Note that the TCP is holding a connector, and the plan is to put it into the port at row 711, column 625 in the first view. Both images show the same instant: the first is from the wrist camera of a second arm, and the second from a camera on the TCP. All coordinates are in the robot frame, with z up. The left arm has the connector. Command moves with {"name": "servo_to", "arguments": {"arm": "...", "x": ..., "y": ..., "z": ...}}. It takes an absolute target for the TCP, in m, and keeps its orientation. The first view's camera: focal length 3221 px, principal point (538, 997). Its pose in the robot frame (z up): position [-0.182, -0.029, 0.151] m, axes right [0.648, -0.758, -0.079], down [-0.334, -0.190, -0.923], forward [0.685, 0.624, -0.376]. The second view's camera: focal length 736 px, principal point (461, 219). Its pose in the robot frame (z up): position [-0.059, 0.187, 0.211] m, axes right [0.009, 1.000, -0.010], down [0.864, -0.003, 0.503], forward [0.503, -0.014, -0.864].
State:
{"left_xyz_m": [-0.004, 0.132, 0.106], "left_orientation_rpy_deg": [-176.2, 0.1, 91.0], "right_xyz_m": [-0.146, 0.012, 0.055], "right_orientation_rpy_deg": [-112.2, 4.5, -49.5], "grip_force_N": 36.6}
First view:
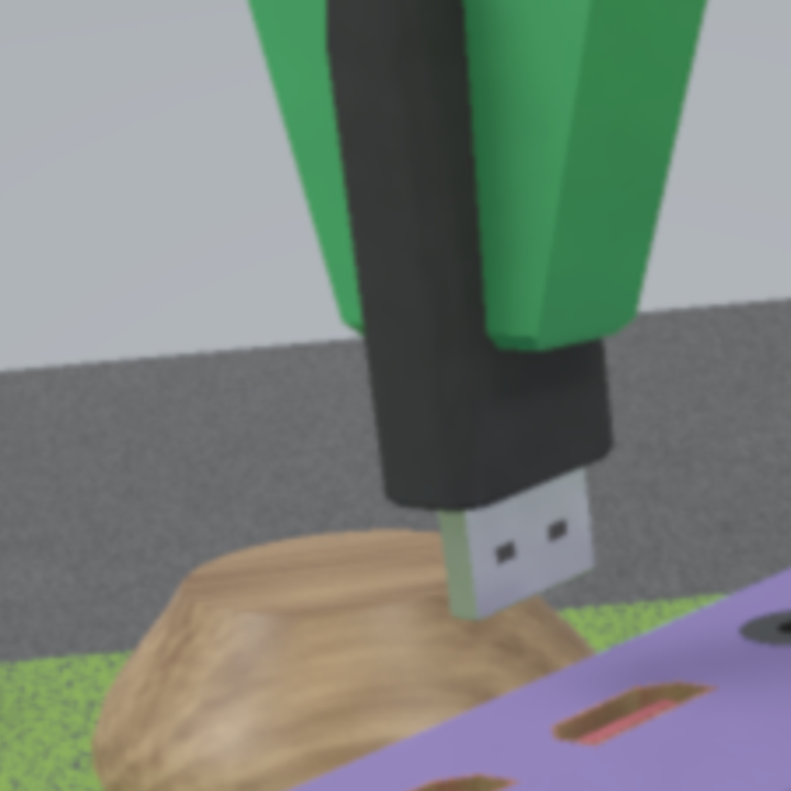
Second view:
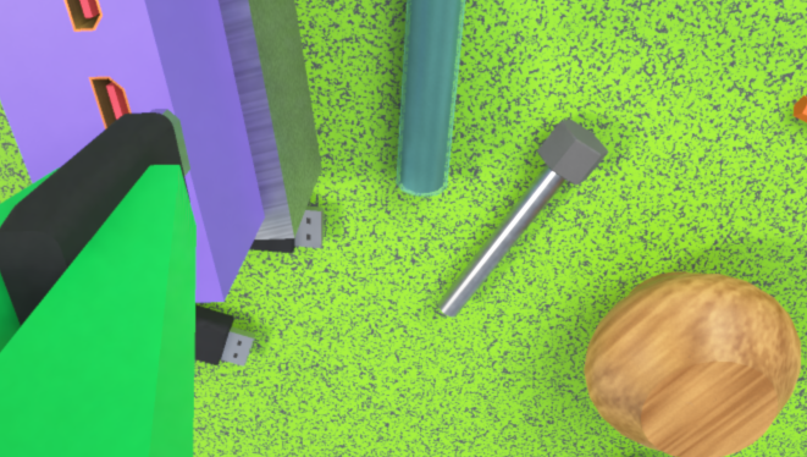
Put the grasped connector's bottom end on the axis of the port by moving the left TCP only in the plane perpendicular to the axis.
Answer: {"name": "servo_to", "arguments": {"arm": "left", "x": -0.007, "y": 0.119, "z": 0.106}}
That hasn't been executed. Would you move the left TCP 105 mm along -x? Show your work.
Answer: Now at [-0.004, 0.132, 0.106]
Move by [-0.105, 0.000, 0.000]
x: -0.004 - 0.105 = -0.109
y: 0.132 + 0.000 = 0.132
z: 0.106 + 0.000 = 0.106
=> {"name": "servo_to", "arguments": {"arm": "left", "x": -0.109, "y": 0.132, "z": 0.106}}
